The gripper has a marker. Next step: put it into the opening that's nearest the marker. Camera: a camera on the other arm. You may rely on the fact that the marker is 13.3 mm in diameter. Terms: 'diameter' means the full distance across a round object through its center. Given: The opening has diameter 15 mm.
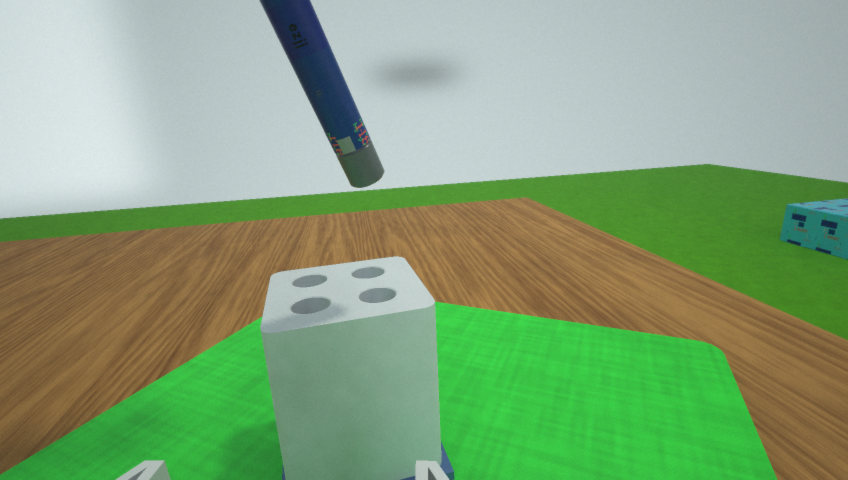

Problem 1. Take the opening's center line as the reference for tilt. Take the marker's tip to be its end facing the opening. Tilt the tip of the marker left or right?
Left
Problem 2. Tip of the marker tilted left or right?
Right
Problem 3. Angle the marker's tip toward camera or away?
toward
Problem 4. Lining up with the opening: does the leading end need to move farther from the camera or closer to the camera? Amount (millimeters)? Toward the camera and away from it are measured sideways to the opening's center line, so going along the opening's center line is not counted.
farther, 5 mm
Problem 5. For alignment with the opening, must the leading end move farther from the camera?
yes
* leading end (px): (368, 179)
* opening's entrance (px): (377, 294)
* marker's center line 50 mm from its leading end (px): (302, 37)
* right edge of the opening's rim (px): (395, 292)
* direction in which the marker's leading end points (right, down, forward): [0.33, 0.79, 0.52]
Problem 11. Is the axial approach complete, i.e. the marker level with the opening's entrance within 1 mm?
no
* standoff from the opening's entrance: 47 mm
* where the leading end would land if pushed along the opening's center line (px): (378, 299)
